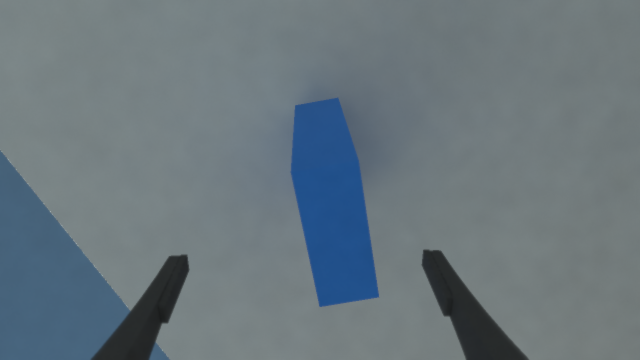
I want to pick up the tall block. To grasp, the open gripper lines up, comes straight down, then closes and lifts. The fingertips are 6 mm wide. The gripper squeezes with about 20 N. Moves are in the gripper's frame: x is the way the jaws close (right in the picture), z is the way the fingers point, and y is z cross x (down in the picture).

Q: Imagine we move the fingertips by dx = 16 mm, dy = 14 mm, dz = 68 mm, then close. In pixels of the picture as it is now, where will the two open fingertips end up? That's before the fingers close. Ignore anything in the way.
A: (256, 209) and (417, 206)

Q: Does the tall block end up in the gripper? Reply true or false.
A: true
